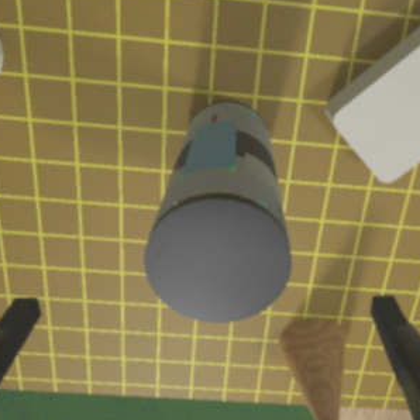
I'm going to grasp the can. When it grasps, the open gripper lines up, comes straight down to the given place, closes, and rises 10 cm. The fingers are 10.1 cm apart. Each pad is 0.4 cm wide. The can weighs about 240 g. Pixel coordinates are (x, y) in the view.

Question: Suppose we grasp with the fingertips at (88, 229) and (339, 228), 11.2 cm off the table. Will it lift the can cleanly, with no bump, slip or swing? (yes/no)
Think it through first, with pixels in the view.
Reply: Way in: clear.
The fingers overlap it by 2.2 cm from their tips.
Width at the pads: 5.2 cm
Once gripped, the pads press on it head-on.
Weight: about 240 g
Center of mass: (224, 185), 0.2 cm horizontally from the middle of where it's gripped
The pads can hold that.
Answer: yes
